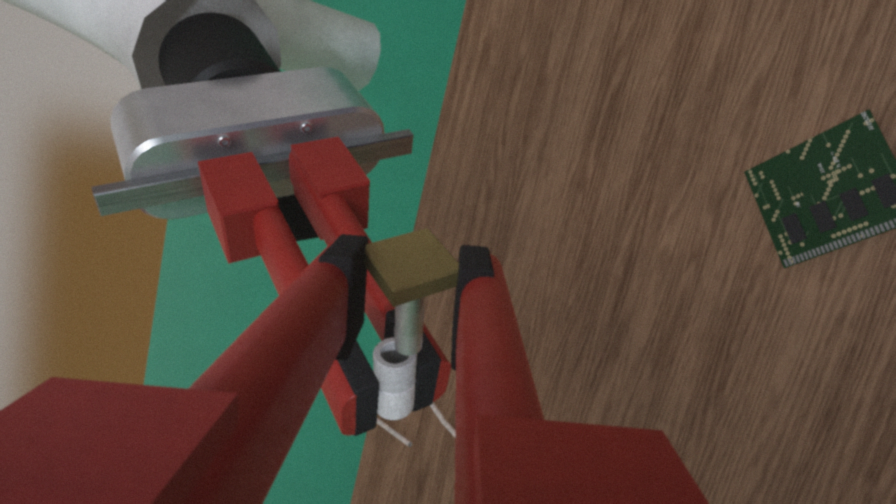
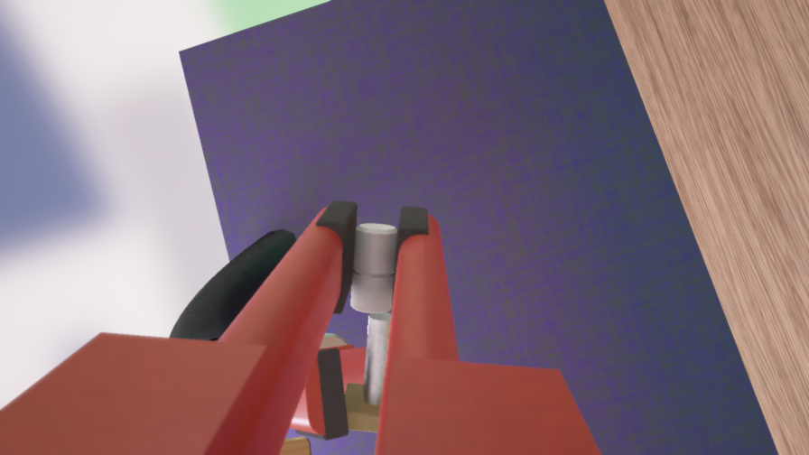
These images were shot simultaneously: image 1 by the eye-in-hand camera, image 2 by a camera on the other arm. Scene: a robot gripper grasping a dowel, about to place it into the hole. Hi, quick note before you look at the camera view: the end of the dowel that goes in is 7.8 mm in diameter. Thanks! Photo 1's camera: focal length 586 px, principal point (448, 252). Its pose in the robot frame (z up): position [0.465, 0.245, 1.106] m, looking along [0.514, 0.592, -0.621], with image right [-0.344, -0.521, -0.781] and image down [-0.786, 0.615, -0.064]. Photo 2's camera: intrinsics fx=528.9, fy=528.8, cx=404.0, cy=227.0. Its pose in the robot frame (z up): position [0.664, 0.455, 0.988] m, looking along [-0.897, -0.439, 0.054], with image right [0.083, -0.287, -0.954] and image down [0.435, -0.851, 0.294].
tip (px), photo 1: (408, 345)
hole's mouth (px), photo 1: (395, 352)
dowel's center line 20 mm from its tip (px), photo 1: (410, 292)
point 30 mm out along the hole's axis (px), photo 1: (397, 271)
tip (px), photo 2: (381, 316)
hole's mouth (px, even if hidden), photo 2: (371, 306)
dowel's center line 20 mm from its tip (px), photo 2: (377, 379)
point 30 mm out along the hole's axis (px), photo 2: (364, 402)
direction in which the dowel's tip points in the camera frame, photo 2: [0.08, -0.98, -0.16]
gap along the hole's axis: 3 mm
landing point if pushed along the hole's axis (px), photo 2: (382, 305)
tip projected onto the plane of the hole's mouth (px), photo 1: (407, 352)
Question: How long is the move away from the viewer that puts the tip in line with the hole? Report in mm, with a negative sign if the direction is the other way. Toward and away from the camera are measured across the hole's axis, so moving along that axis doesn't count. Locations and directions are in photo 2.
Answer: -2
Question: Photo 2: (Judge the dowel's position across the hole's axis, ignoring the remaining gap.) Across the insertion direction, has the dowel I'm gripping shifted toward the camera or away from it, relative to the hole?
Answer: It has shifted away from the camera.
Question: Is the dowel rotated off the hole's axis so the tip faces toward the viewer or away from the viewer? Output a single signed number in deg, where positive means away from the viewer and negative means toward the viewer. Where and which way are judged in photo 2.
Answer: 0
